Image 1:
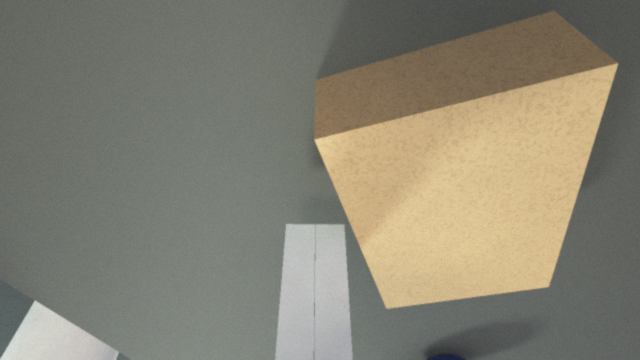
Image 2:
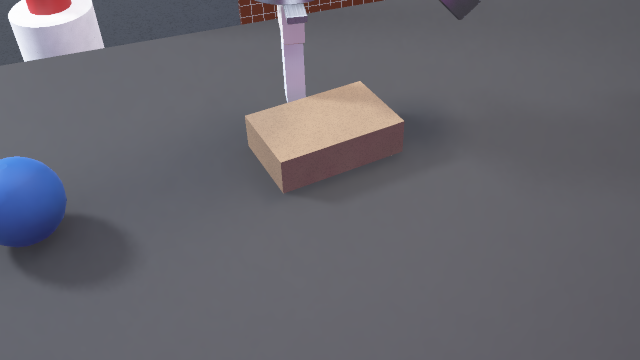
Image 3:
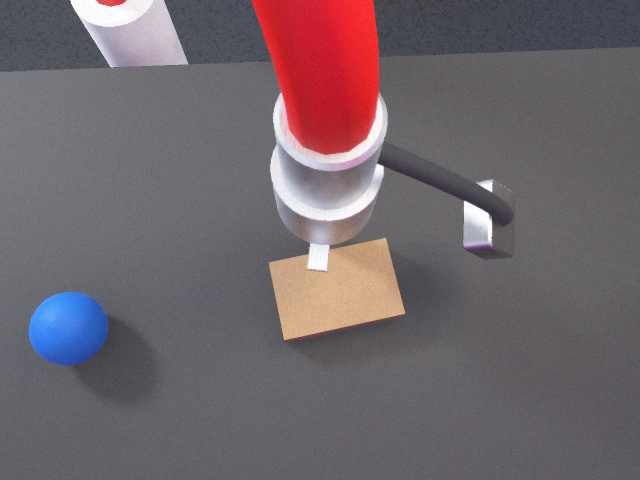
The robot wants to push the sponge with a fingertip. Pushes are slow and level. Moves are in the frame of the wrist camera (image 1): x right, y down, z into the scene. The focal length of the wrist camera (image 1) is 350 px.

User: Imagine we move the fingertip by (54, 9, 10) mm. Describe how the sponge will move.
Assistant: It slides, and turns counterclockwise by about 35° (seen from above).

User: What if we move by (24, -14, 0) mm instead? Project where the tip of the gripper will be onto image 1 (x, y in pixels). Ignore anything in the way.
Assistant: (375, 200)
